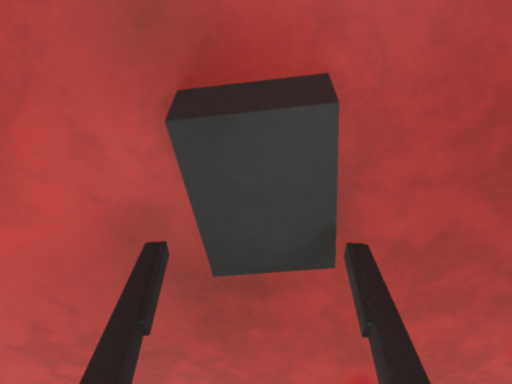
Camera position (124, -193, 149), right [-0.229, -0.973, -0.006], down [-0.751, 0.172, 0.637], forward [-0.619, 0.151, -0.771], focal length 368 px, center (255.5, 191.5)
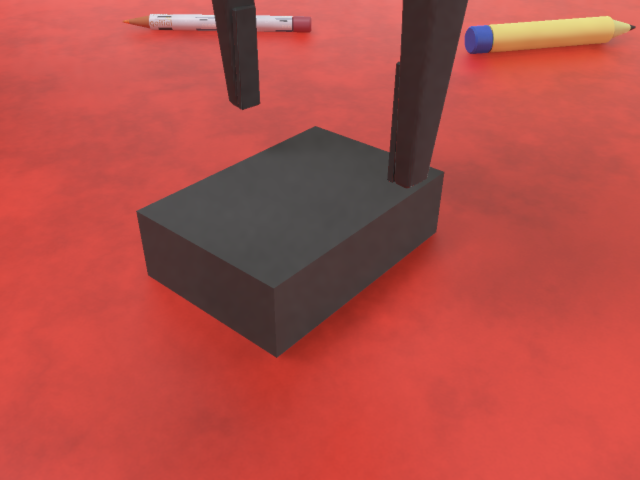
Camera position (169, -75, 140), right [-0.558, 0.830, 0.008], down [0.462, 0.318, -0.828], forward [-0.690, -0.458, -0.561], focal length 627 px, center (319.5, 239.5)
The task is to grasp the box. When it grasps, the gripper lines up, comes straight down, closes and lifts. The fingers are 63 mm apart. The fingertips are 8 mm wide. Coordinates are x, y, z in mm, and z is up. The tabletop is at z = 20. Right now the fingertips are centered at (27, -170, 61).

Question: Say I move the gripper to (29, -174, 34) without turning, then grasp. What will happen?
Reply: It's held firmly, and lifts cleanly.

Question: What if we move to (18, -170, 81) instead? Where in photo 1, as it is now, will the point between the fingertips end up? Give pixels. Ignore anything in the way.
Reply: (262, 315)
